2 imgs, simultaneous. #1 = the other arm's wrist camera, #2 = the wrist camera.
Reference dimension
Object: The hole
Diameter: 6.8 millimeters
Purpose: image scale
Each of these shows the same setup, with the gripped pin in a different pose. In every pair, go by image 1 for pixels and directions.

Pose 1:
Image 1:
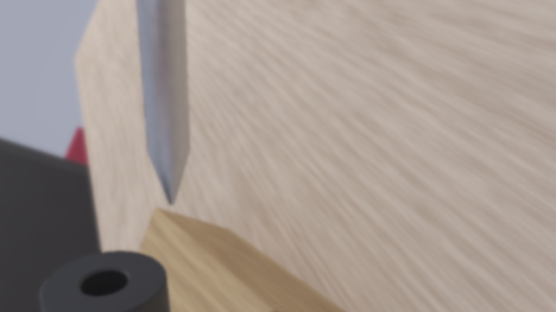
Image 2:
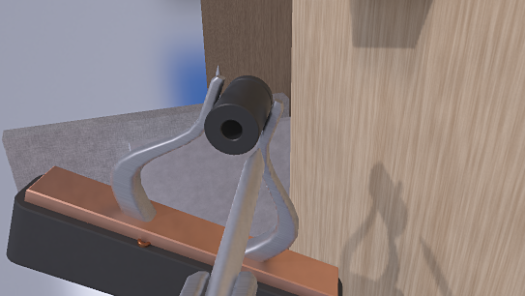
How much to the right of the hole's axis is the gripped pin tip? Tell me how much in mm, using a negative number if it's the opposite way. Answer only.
+10.8

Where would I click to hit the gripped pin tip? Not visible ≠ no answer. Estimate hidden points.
(171, 203)

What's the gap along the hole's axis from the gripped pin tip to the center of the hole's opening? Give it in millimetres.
11.2 mm

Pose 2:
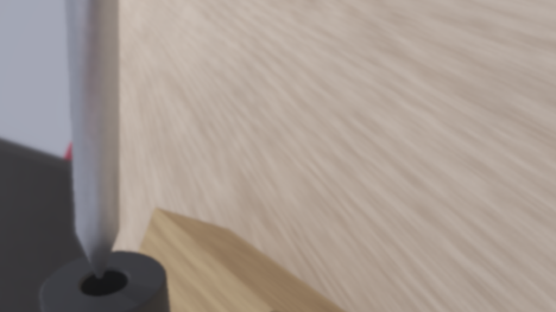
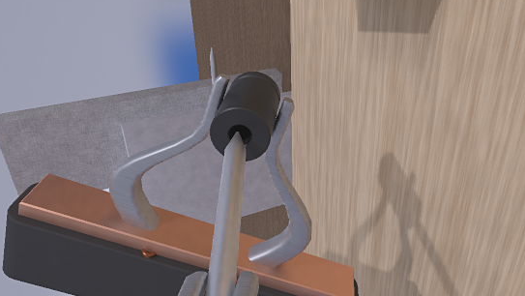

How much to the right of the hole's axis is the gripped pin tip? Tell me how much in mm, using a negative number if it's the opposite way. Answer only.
-0.6

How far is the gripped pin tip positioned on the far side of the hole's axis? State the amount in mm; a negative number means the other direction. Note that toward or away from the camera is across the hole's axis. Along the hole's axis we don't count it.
+1.2

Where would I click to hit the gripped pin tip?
(99, 276)

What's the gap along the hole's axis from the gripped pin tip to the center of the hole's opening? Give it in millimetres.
0.2 mm
